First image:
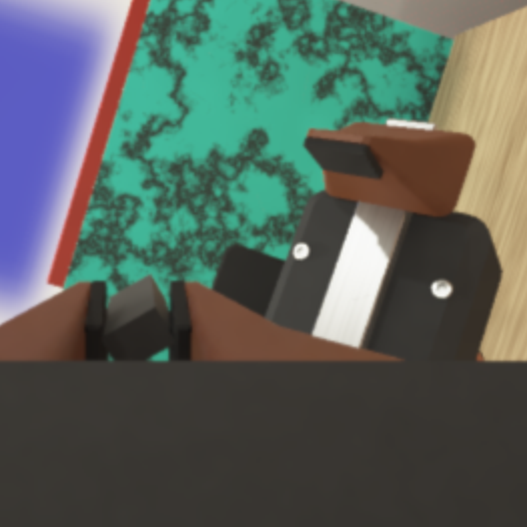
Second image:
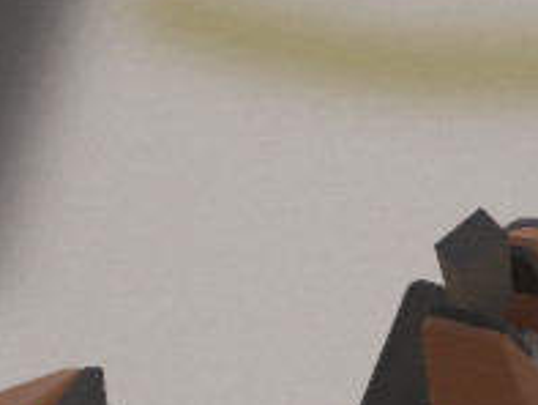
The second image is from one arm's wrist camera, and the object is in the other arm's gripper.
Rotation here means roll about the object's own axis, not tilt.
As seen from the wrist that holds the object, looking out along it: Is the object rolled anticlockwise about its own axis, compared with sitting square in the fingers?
yes

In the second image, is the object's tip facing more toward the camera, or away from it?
toward
